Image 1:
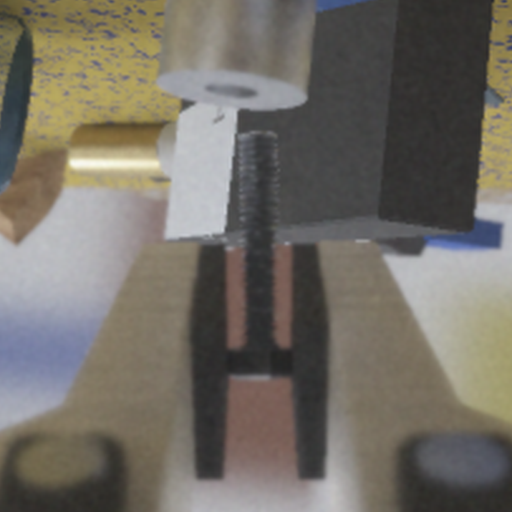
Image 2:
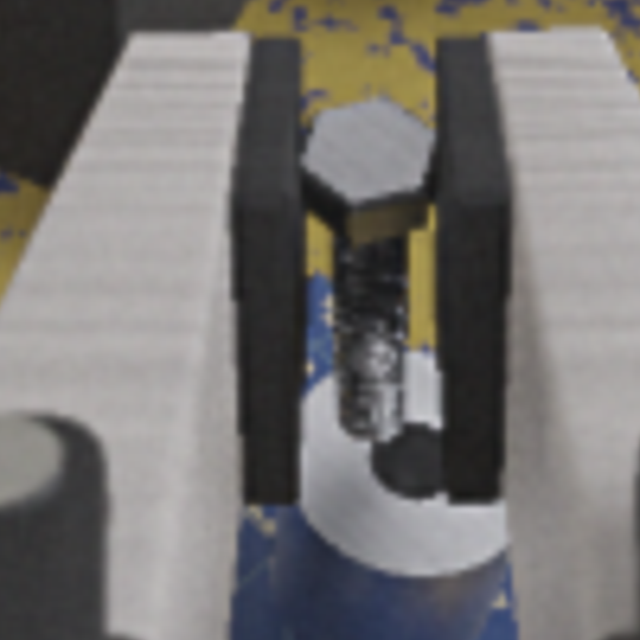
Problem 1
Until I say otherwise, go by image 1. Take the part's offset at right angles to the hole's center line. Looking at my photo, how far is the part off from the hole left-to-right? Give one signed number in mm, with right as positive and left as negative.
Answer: +3.0 mm

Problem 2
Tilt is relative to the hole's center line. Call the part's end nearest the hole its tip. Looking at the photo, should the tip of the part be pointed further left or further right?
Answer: It should be pointed further right.

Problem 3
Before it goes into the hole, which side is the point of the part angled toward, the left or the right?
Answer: It's angled toward the left.

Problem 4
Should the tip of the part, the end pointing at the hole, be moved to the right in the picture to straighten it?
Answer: Yes
